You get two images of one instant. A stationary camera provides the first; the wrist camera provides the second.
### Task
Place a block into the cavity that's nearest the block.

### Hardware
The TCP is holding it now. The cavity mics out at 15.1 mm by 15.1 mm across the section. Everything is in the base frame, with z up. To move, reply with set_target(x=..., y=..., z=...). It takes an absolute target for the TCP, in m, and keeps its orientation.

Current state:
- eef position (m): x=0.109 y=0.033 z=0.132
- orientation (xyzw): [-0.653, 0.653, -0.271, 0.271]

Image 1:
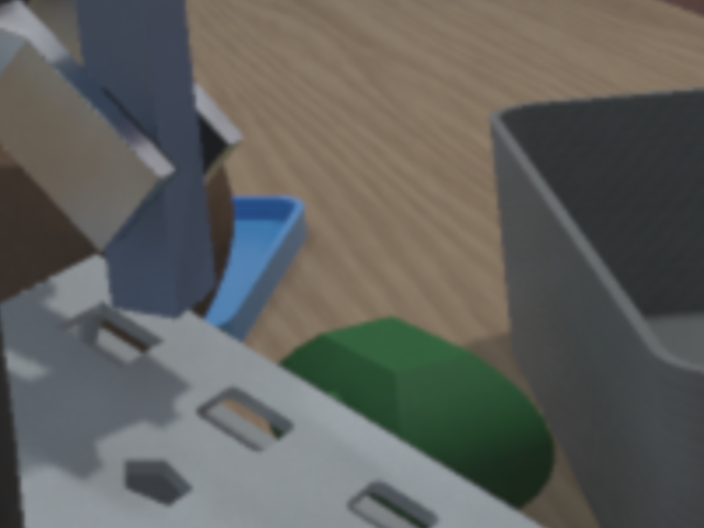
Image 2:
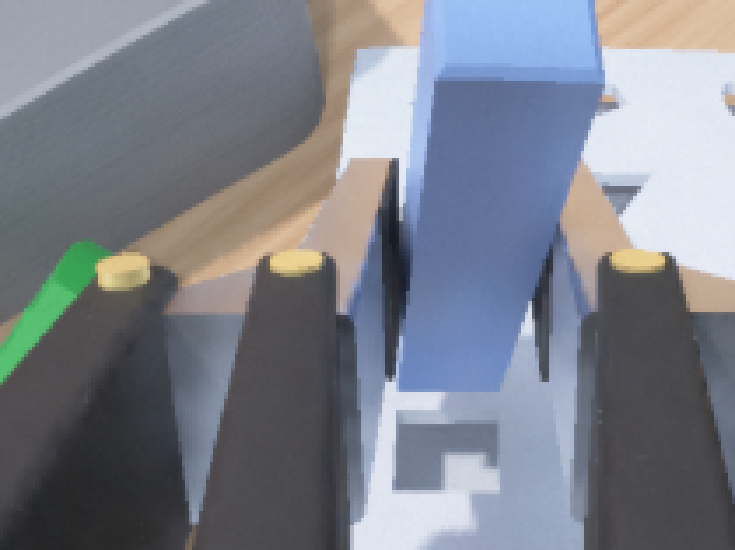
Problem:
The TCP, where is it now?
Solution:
x=0.109 y=0.033 z=0.132
